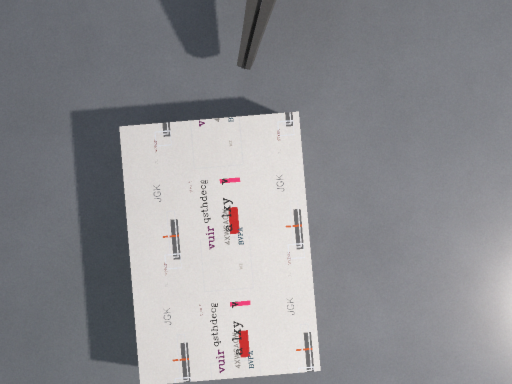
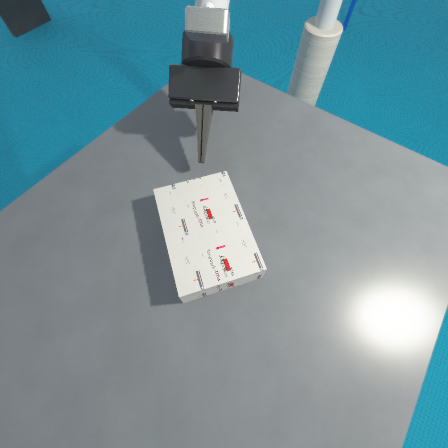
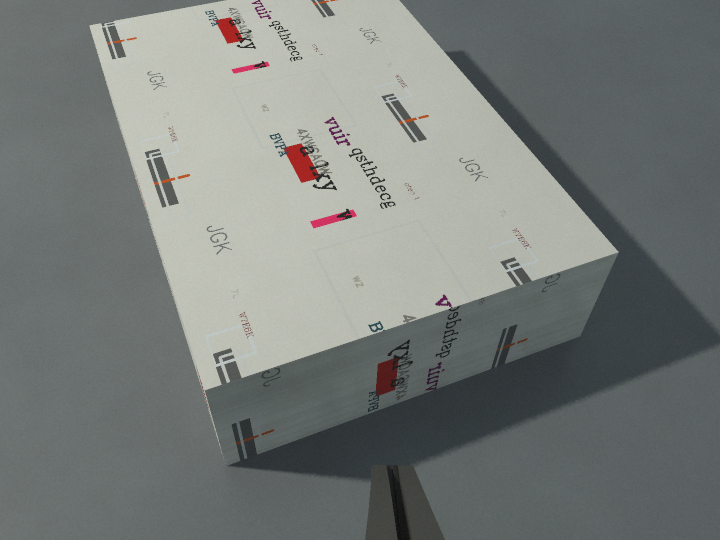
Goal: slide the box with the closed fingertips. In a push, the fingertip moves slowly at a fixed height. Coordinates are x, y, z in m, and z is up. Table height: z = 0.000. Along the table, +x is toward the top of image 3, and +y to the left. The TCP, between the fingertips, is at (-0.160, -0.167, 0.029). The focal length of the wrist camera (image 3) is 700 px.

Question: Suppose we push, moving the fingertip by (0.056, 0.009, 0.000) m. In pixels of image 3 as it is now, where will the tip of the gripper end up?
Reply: (350, 285)

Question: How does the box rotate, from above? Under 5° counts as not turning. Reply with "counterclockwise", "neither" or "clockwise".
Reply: neither

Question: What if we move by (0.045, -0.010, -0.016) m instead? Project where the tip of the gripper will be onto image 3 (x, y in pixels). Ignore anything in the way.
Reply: (420, 355)
